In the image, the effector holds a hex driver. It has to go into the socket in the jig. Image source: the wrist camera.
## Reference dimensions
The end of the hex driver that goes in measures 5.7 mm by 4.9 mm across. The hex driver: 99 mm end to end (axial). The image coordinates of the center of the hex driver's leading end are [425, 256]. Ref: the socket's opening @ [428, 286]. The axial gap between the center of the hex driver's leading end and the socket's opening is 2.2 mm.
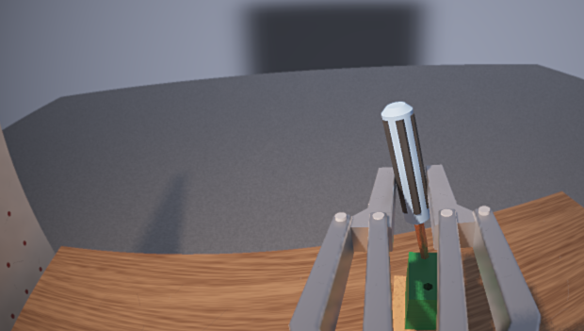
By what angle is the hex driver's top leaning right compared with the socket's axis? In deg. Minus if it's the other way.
-12.7

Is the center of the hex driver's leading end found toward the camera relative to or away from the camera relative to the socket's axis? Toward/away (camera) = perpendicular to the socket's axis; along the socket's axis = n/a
away

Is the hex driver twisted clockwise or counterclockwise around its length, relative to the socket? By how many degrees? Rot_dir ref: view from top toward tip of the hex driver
Hard to tell from this view: probably between 6.0° clockwise and 26.0° counterclockwise. A closer look or another angle would help.

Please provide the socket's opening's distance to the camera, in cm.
18.7 cm

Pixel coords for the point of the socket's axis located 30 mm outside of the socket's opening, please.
[434, 250]

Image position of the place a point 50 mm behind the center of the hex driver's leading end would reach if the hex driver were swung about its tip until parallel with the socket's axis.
[433, 191]

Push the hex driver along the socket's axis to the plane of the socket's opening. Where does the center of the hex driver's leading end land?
[424, 259]

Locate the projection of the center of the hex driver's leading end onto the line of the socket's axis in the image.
[428, 284]
